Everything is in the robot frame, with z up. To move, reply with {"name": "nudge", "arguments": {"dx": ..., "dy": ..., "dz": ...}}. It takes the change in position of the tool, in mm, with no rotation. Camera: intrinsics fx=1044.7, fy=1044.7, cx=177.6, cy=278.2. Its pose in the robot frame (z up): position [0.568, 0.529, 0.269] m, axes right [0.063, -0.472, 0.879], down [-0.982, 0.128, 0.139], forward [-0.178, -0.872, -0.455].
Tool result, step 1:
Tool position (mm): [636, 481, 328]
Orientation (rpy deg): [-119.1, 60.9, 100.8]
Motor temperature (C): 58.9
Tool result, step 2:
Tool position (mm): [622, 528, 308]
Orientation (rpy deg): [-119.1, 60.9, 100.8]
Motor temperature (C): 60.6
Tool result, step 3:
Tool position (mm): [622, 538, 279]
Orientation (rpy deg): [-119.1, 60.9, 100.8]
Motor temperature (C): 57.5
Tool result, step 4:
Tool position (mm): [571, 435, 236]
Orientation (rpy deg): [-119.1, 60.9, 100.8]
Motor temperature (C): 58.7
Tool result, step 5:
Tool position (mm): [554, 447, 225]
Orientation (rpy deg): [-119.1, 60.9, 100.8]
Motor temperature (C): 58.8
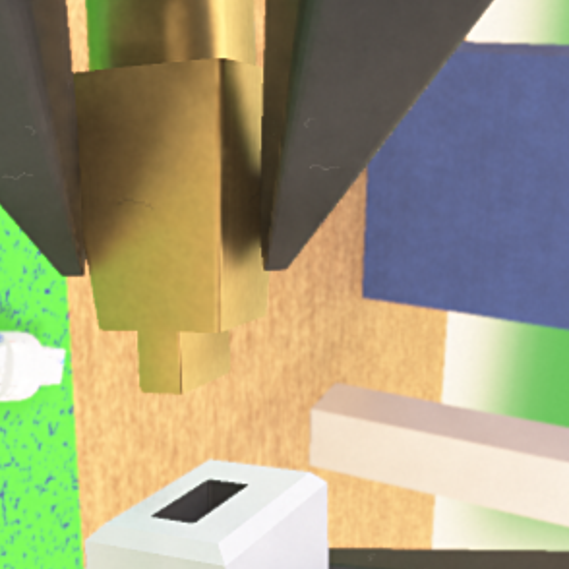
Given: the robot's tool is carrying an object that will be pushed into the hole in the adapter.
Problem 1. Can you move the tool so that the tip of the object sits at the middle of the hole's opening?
{"name": "nudge", "arguments": {"dx": -12, "dy": -2, "dz": 1}}
